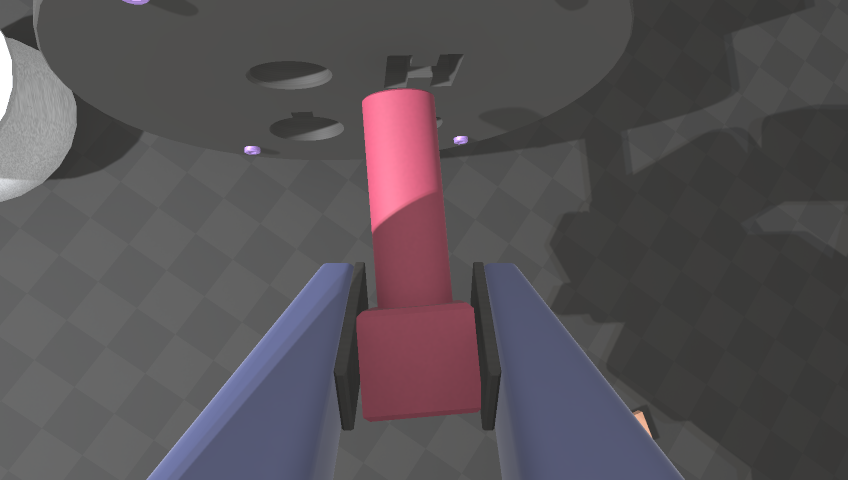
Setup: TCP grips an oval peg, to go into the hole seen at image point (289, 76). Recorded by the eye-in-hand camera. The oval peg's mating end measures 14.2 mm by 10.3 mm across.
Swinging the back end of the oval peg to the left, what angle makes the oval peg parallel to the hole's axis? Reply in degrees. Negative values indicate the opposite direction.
0

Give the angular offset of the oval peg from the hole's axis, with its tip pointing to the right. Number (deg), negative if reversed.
0

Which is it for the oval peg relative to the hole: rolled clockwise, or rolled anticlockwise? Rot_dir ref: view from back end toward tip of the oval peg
Anticlockwise

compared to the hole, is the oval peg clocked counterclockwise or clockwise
counterclockwise

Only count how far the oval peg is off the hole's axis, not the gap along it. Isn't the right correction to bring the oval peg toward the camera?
No

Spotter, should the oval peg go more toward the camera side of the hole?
No
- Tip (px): (398, 98)
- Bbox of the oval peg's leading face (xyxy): [364, 88, 431, 107]
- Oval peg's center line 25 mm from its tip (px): (408, 224)
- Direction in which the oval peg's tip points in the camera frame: [-0.09, -0.99, 0.09]
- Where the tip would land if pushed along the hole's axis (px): (394, 60)
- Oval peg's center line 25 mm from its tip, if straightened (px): (408, 224)
